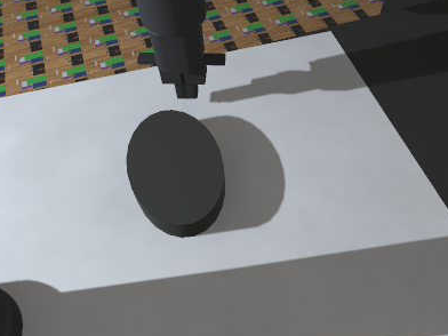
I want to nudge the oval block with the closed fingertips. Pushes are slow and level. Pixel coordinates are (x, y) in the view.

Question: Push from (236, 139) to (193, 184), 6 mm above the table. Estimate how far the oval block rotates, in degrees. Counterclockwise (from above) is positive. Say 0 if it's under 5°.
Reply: -29
